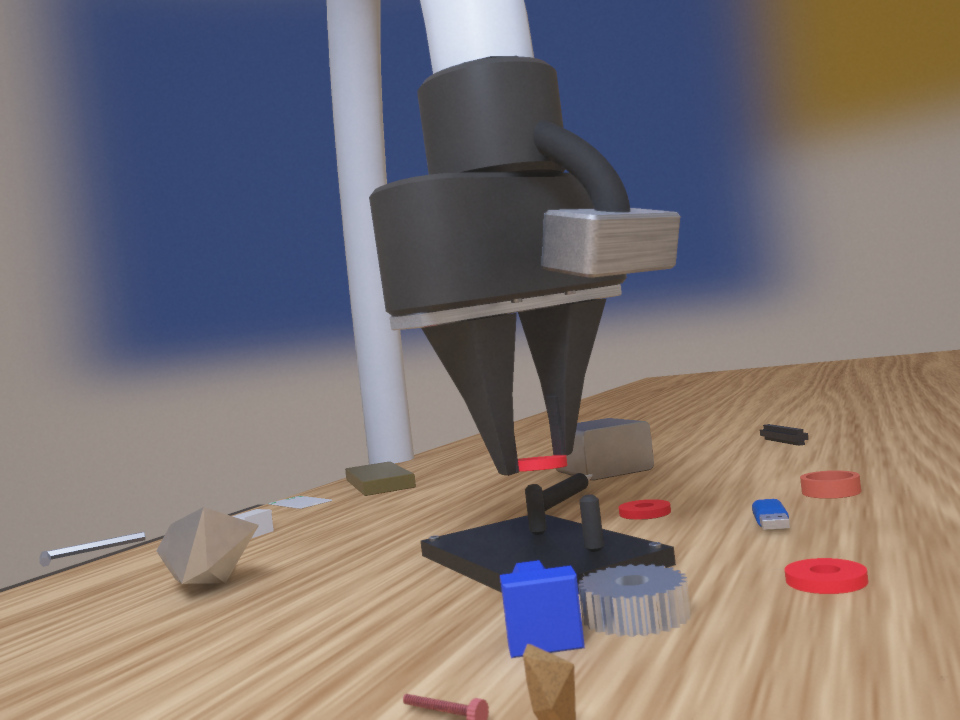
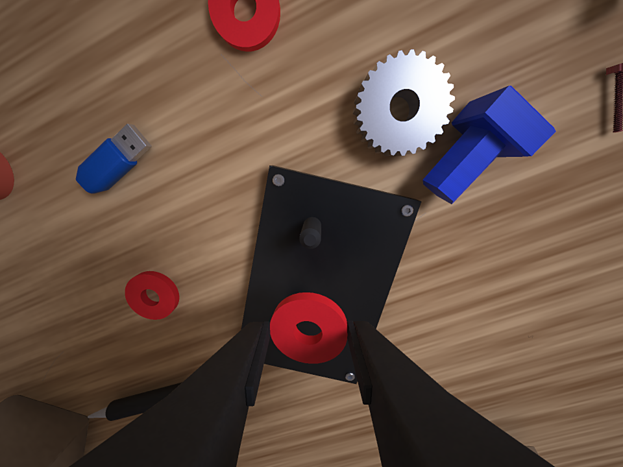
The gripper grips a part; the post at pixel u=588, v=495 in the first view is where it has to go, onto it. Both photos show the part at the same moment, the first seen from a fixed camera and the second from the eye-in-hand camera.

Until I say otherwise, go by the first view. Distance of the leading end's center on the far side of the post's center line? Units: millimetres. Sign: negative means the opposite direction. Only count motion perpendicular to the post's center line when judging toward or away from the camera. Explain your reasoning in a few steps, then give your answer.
The first view: leading end at (537, 468), post at (588, 495)
The second view: leading end at (309, 324), post at (309, 240)
Let g be the gap along the axis, d the offset away from the first view's camera, and s the offset to the right in the first view
s ≈ -21.8 mm
In the first view it looks 14.7 mm out along the axis: 0.98 g + 0.2 d + 0.01 s = 14.7
In the second view it looks 31.8 mm out along the axis: 0.31 g + 0.77 d - 0.56 s = 31.8
Solving: g = 10.9 mm, d = 21.0 mm
=> 21.0

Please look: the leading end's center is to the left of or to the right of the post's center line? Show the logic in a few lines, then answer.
Leading end at (537, 468), post at (588, 495)
Gap along the axis ≈ 10.9 mm
Pushed straight on, it lands at (539, 491)
Its miss has a component of 48.0 px to the left
Scale that way ≈ 2.2 px/mm
Offset = 48.0 / 2.2 = 21.8 mm
=> left

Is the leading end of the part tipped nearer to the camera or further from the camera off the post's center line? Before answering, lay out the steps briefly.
If it were straight, the part would be seen about 81° from end-on
It's seen about 86° from end-on
Its rear end leans 86 - 81 = 5° further from the camera, so its leading end points nearer to the camera
=> nearer

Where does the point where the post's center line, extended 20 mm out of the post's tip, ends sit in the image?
(583, 450)

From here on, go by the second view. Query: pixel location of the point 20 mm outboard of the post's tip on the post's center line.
(306, 259)

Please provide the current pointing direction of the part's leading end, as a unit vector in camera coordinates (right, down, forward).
[0.13, -0.33, 0.94]

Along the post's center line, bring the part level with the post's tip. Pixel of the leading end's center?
(310, 308)
